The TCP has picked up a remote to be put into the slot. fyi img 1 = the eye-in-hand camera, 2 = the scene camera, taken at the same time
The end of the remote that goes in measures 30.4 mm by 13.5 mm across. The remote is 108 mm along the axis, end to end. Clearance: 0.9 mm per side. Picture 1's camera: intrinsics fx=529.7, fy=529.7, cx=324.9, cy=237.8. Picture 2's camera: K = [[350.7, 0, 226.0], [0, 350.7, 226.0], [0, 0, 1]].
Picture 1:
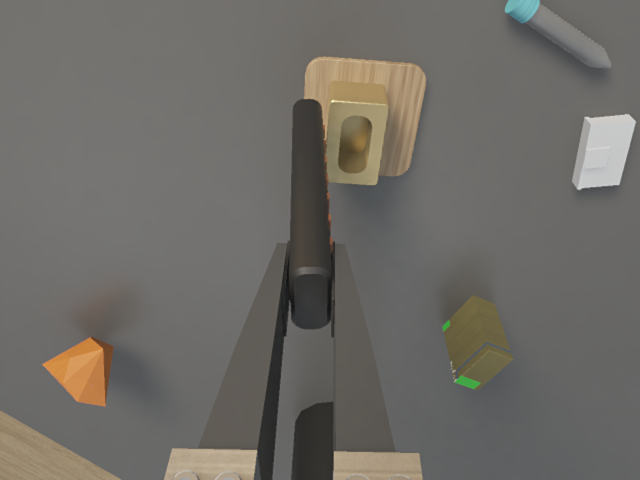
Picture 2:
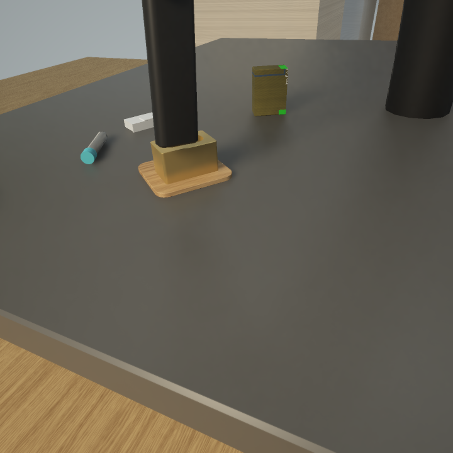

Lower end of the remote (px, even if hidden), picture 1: x=307, y=126
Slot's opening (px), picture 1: x=354, y=145
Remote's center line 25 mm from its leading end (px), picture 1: x=308, y=156
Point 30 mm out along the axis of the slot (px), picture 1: x=356, y=177
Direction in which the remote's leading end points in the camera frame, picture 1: [-0.03, -0.68, 0.73]
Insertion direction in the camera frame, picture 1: [0.01, -0.61, 0.79]
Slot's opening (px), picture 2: x=183, y=141
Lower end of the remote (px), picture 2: x=177, y=143
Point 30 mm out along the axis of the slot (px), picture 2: x=178, y=101
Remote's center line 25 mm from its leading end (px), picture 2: x=175, y=106
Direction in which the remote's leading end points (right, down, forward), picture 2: [-0.01, 0.86, 0.50]
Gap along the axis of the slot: 9.0 mm
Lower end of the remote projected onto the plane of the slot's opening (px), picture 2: x=178, y=155
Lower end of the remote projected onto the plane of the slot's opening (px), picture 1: x=308, y=118
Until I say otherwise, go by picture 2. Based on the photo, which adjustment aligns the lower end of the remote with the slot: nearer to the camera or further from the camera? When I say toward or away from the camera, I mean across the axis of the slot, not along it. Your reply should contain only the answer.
Further
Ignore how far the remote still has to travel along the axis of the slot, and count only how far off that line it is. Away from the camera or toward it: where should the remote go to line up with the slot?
Away from it
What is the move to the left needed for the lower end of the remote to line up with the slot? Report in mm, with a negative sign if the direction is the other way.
-4.5
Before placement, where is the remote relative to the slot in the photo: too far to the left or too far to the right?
It's too far to the left.
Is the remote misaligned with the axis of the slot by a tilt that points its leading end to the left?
Yes
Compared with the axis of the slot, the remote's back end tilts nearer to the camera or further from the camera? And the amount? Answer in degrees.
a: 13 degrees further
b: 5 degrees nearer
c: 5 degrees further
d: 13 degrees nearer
c
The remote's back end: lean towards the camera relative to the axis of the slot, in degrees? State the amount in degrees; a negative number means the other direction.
-5
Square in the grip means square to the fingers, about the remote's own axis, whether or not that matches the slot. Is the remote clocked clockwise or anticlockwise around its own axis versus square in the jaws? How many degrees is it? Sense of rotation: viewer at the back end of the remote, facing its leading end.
0 degrees
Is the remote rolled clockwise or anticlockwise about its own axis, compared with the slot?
Anticlockwise
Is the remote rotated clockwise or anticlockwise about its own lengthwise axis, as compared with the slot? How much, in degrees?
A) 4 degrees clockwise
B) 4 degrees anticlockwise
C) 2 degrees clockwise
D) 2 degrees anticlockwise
B
